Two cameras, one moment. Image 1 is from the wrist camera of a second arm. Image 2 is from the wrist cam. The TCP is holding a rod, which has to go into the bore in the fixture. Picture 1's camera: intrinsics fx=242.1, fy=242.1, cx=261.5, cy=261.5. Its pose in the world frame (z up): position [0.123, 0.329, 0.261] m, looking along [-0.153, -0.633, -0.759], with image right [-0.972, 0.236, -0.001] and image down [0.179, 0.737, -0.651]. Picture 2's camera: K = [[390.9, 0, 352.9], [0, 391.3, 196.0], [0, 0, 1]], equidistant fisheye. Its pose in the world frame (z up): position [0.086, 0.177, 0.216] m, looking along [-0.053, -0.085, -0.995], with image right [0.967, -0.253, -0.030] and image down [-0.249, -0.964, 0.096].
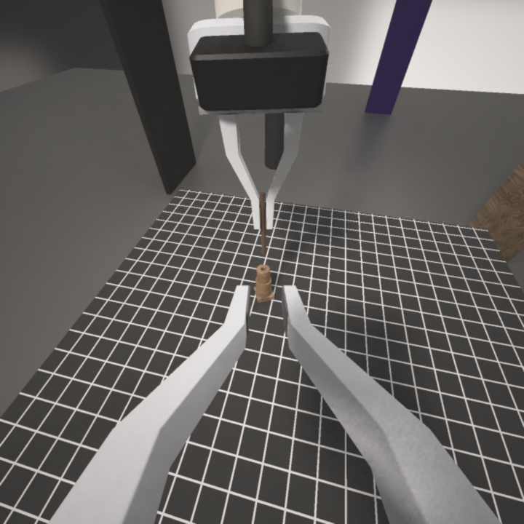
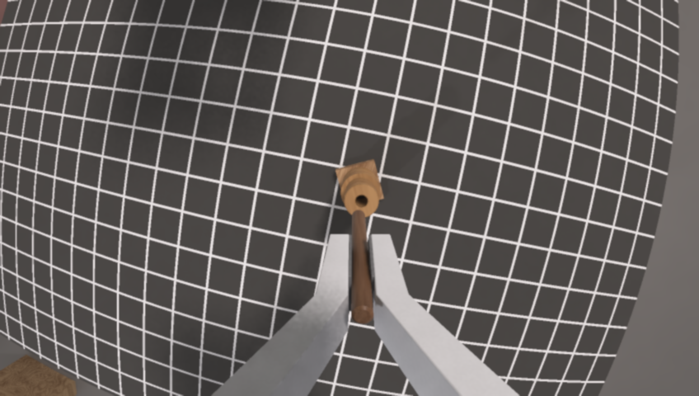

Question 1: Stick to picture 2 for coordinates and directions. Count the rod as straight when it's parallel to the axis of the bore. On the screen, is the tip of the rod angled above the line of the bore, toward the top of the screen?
Yes

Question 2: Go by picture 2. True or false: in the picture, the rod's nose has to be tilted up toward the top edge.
False

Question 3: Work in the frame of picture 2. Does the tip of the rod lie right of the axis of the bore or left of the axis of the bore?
left

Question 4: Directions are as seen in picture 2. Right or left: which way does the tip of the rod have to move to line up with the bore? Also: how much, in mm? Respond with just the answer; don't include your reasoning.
right, 2 mm

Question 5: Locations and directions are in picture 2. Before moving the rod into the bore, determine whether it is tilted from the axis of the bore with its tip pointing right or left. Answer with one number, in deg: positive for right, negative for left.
0

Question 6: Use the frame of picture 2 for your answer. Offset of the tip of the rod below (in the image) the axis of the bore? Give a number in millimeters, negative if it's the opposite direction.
0
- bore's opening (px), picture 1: (263, 268)
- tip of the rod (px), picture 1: (264, 253)
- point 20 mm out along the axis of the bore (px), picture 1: (262, 255)
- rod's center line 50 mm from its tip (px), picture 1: (263, 211)
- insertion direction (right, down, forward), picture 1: [0.03, 0.74, 0.68]
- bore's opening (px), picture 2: (361, 201)
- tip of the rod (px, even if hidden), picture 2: (358, 215)
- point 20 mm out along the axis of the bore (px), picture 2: (362, 212)
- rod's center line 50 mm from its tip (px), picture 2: (361, 276)
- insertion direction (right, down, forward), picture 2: [0.00, -0.21, 0.98]
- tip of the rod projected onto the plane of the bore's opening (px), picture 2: (357, 202)
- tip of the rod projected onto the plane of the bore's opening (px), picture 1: (264, 268)
